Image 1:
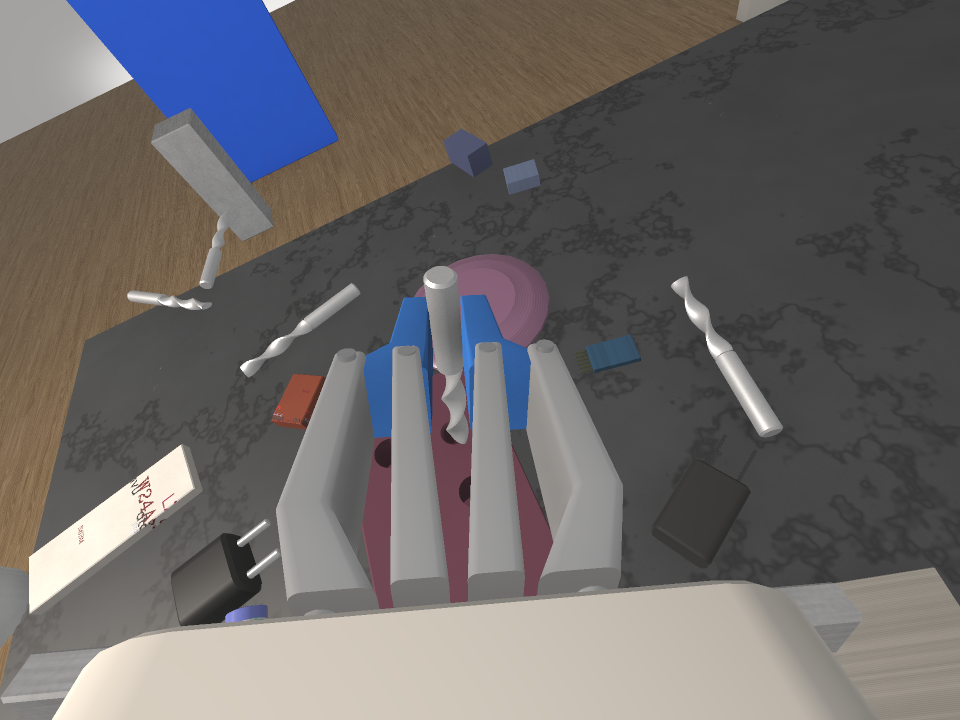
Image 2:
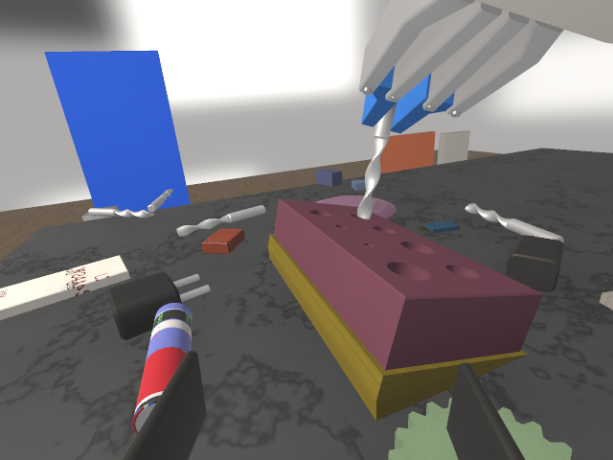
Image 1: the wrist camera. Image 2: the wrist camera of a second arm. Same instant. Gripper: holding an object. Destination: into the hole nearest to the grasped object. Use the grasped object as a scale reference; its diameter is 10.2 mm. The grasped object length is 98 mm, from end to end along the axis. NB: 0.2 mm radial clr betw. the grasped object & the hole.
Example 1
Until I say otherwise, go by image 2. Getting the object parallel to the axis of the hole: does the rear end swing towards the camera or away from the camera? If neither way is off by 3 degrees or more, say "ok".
ok

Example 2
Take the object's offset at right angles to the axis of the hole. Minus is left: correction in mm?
-2.5 mm

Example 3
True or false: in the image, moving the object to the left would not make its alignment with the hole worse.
True

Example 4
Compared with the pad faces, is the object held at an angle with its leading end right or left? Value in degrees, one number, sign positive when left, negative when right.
-2

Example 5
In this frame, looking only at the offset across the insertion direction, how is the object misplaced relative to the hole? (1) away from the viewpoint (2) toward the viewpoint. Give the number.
2

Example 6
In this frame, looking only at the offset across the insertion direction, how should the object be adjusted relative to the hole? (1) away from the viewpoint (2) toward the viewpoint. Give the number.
1
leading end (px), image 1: (458, 436)
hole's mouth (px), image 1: (454, 432)
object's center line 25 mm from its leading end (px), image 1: (454, 407)
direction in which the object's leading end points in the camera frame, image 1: [0.02, 0.62, 0.78]
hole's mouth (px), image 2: (359, 216)
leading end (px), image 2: (363, 217)
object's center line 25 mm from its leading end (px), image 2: (371, 182)
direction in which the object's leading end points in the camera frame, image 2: [-0.17, 0.95, 0.25]
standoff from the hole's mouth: 0.2 mm
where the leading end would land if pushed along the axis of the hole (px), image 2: (363, 217)
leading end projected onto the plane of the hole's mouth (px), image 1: (458, 436)

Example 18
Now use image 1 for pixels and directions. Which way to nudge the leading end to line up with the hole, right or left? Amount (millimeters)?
1.7 mm left

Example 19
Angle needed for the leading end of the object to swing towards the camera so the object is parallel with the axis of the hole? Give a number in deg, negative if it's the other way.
0
